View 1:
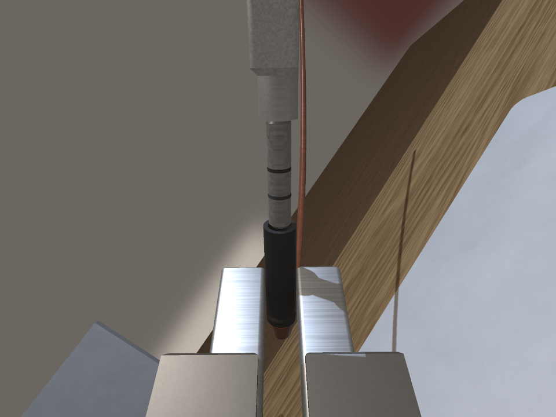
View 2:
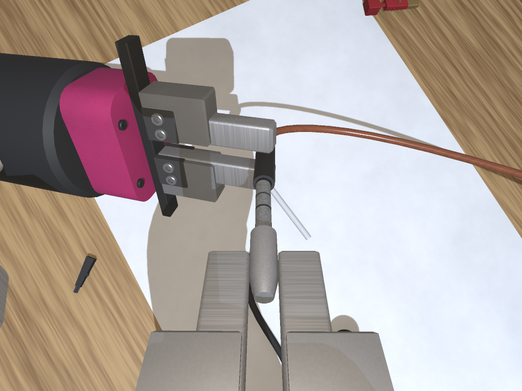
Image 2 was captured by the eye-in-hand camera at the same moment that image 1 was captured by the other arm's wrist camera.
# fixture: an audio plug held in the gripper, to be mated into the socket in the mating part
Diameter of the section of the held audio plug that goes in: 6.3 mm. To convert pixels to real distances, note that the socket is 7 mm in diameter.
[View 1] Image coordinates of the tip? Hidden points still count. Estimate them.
[279, 225]

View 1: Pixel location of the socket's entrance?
[280, 225]

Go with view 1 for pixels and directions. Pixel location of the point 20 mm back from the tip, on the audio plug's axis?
[279, 156]

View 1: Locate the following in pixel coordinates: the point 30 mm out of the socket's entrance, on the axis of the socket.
[278, 119]

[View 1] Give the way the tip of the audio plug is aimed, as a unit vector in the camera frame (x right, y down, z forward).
[0.02, 0.91, 0.42]

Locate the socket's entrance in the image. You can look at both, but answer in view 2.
[263, 184]

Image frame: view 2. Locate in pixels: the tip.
[263, 184]

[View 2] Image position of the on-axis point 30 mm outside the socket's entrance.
[261, 234]

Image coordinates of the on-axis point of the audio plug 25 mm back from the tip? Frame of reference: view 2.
[263, 224]

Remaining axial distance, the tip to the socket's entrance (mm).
0.2 mm

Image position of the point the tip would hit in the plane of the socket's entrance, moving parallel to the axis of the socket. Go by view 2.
[263, 183]

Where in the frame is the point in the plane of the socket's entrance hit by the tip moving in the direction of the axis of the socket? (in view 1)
[279, 225]

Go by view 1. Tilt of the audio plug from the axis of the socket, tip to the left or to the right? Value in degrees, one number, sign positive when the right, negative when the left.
0

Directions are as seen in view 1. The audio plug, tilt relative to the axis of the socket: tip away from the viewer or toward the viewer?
Toward
